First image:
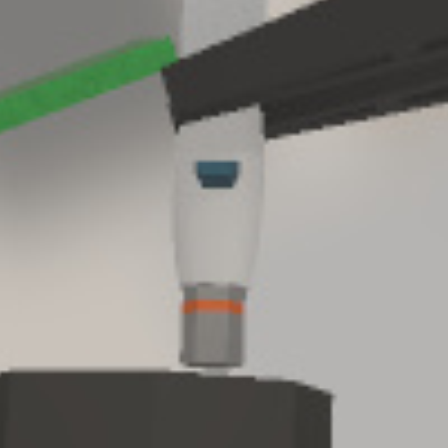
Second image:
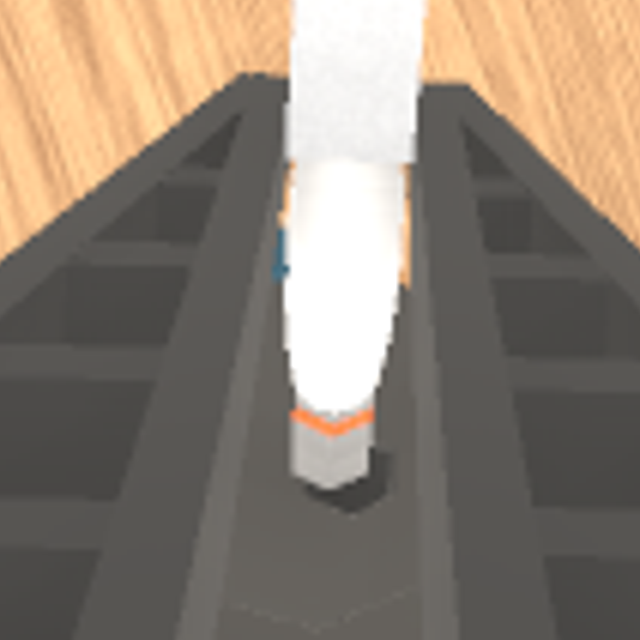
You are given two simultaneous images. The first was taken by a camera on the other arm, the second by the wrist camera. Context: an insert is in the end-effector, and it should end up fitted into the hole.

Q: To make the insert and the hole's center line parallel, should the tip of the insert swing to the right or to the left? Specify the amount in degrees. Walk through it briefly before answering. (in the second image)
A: Tip at [330, 456]
30 mm back along its center line: [349, 164]
If it were straight, that would be at [349, 164]
The difference has a component of 0.0 px to the left
At about 12.87 px/mm, that's 0.0 / 12.87 = 0.0 mm
Its rear end leans asin(0.0 / 30) = 0° that way
Answer: 0 degrees
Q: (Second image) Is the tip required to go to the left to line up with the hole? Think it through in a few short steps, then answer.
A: Tip at [330, 456], hole at [350, 472]
Gap along the axis ≈ 2.7 mm
Pushed straight in, it lands at [329, 480]
Its miss has a component of 21.2 px to the left
Scale that way ≈ 11.77 px/mm
Offset = 21.2 / 11.77 = 1.8 mm
Answer: No
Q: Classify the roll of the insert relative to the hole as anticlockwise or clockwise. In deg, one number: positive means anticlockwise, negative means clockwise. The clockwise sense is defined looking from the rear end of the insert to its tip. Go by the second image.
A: -5
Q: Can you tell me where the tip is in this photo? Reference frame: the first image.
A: [211, 366]
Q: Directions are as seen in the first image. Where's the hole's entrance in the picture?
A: [203, 391]
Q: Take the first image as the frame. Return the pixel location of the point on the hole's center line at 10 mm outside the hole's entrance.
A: [206, 305]
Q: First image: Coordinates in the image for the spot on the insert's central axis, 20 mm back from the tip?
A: [218, 197]
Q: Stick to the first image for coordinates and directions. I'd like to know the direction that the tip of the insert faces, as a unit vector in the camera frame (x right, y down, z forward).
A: [-0.03, 0.96, -0.28]
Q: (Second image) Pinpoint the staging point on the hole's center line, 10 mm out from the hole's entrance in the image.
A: [357, 381]
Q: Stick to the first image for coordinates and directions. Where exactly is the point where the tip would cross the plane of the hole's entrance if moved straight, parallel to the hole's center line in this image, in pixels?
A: [210, 390]
